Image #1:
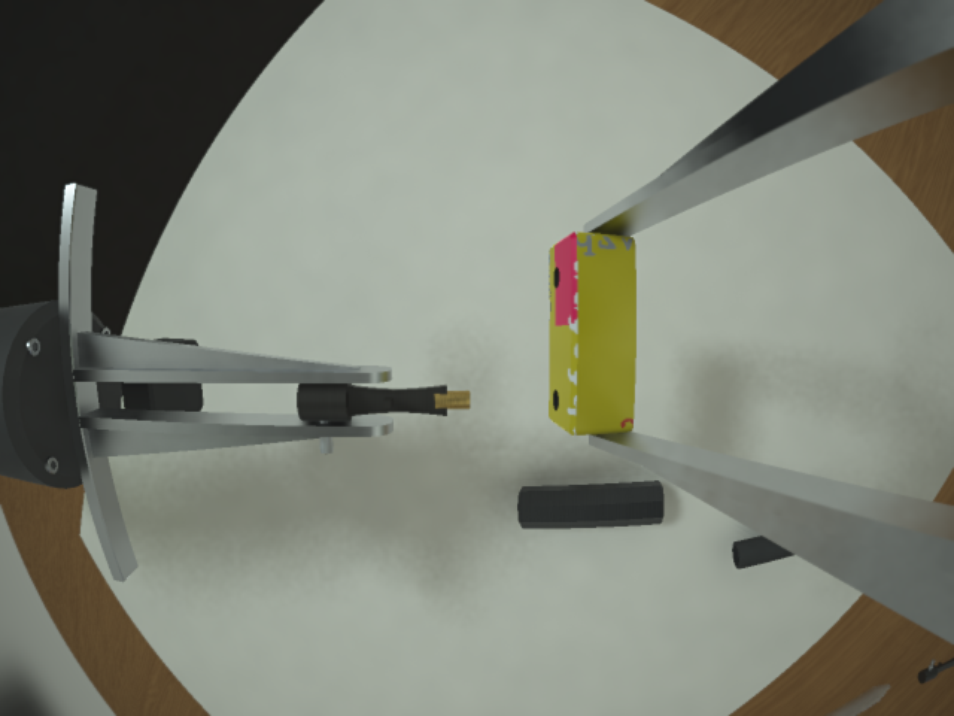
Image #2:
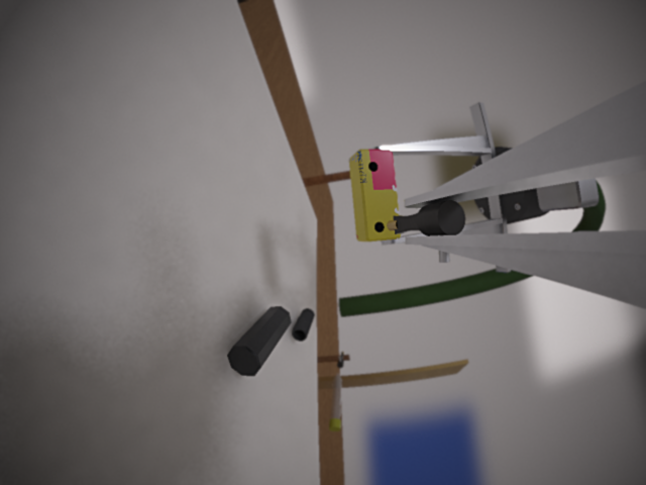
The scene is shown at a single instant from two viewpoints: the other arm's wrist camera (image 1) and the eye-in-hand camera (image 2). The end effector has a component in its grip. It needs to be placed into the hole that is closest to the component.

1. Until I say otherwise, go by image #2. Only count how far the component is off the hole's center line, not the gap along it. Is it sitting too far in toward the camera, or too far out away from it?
Too far in toward the camera
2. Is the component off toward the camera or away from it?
toward
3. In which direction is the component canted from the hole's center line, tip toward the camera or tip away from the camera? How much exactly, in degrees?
0°
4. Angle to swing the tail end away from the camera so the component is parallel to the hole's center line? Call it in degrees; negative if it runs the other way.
0
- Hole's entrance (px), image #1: (555, 400)
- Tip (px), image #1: (469, 399)
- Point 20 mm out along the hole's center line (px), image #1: (477, 402)
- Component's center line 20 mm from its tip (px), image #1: (390, 400)
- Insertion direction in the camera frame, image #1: [0.99, -0.01, 0.16]
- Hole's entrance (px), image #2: (379, 227)
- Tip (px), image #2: (391, 225)
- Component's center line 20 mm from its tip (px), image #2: (414, 222)
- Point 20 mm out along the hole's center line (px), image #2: (397, 225)
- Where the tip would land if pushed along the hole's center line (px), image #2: (373, 227)
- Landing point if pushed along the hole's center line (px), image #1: (552, 397)
